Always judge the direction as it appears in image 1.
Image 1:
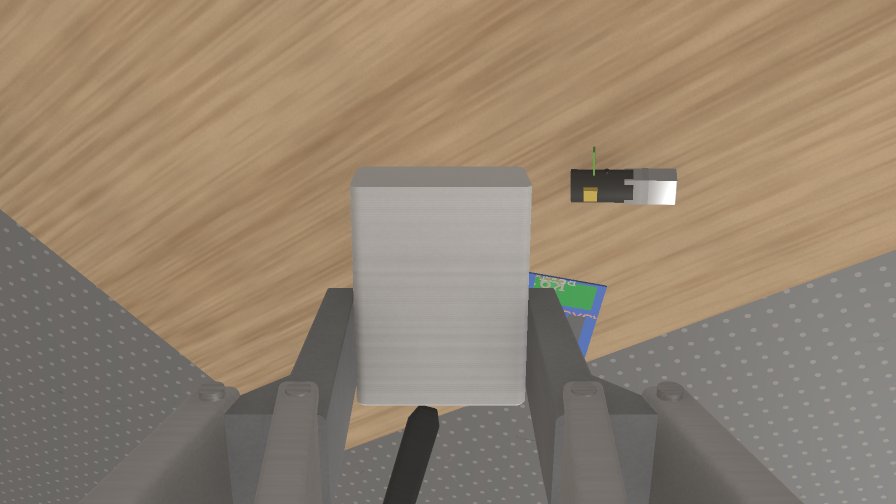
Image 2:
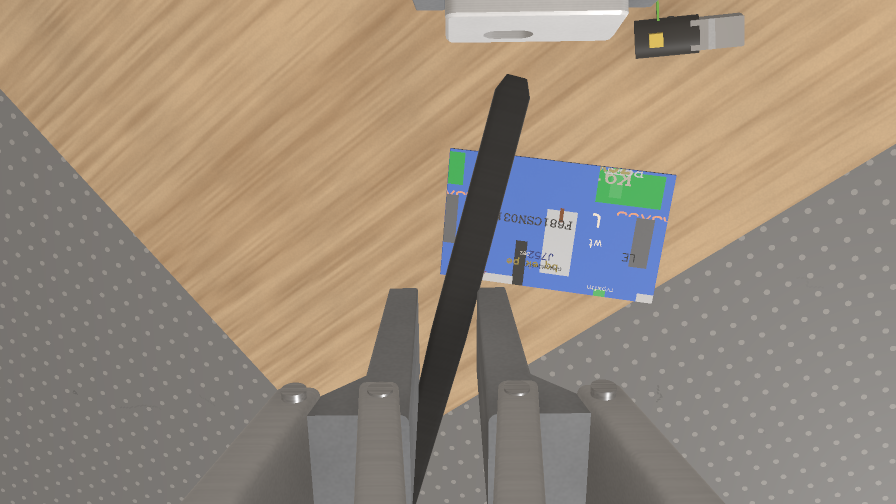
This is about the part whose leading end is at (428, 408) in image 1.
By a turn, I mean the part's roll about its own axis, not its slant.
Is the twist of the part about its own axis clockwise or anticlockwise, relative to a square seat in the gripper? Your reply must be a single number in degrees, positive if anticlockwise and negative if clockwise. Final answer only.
0
